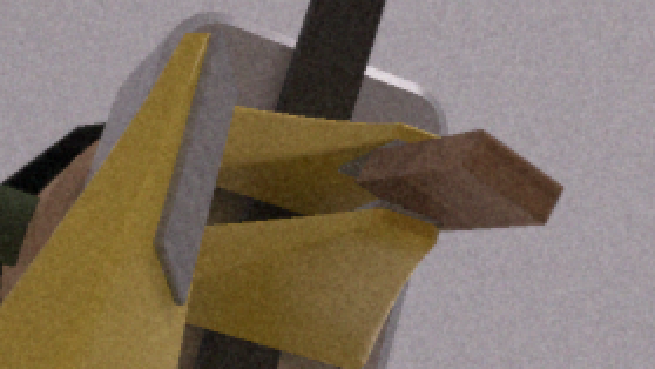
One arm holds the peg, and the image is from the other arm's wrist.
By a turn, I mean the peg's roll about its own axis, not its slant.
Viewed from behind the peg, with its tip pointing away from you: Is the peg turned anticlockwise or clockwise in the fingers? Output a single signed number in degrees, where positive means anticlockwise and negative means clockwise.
14
